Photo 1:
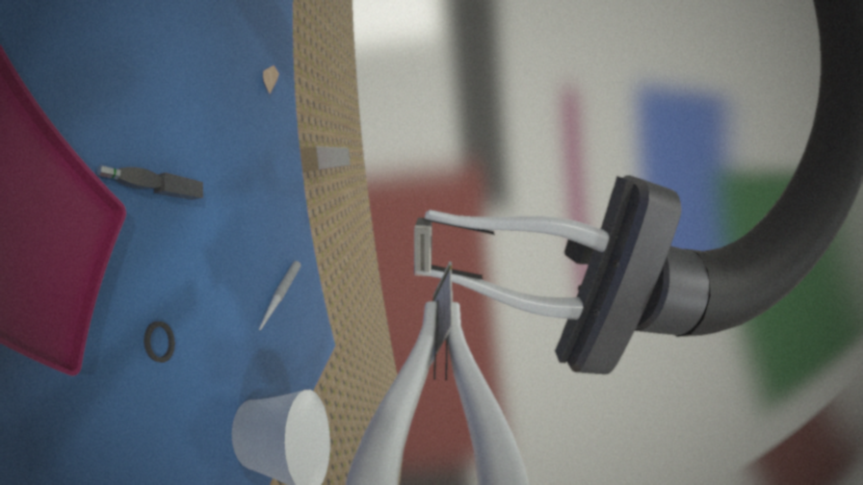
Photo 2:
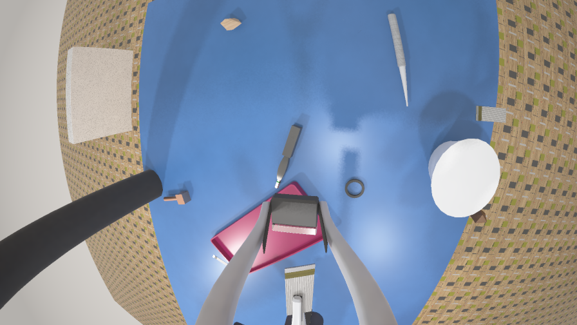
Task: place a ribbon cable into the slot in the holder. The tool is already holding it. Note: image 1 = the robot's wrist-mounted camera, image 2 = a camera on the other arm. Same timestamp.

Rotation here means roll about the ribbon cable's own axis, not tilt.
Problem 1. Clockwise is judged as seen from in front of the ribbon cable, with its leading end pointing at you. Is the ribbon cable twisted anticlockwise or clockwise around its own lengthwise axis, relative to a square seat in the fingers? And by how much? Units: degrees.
Anticlockwise, 23°
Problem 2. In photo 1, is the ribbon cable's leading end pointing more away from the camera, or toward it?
Away
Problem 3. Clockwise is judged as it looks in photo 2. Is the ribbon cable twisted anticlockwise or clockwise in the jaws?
Anticlockwise
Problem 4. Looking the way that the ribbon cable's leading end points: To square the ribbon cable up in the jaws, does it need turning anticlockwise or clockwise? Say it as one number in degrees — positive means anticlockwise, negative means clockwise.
23
